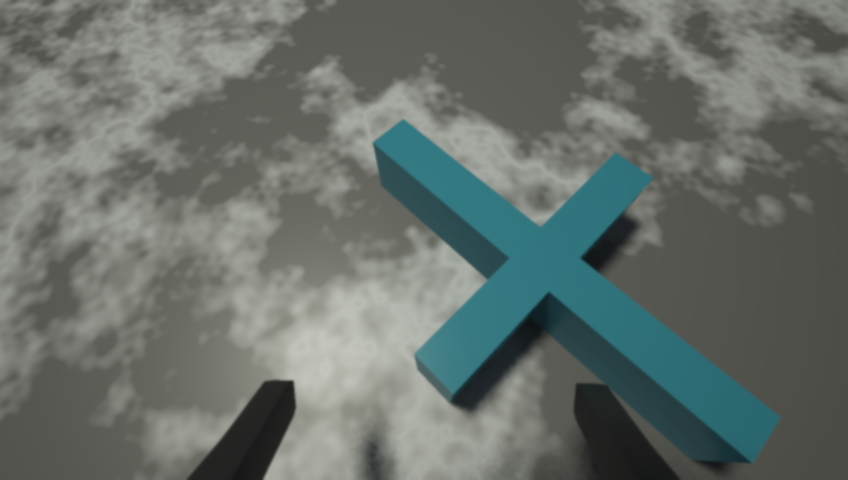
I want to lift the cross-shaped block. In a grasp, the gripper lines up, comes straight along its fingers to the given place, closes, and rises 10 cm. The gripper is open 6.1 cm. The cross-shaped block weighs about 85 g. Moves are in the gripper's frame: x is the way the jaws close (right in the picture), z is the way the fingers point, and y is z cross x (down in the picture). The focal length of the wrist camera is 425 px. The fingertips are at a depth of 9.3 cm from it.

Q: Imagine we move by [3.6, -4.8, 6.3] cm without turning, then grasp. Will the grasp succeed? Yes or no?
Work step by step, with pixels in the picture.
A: Open fingertips: [451, 154] and [636, 154]
Their height above the table: 3.3 cm
Way in: clear.
Between the pads: nothing. They close 0.3 cm short of it.
Answer: No
